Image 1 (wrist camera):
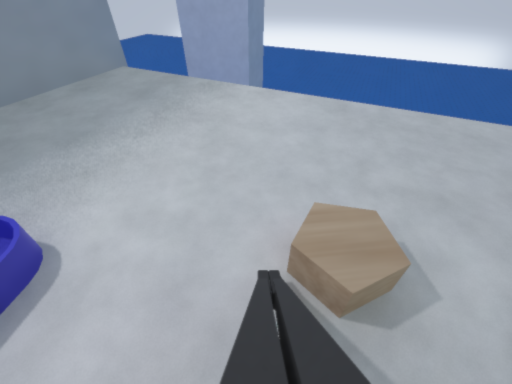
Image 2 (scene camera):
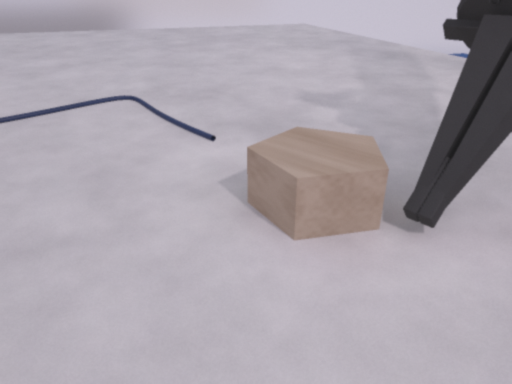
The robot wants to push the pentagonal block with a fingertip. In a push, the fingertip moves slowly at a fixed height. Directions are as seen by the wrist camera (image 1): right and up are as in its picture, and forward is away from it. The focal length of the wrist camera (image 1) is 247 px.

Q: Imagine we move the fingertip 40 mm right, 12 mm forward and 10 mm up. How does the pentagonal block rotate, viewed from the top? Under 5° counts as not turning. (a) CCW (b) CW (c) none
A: b
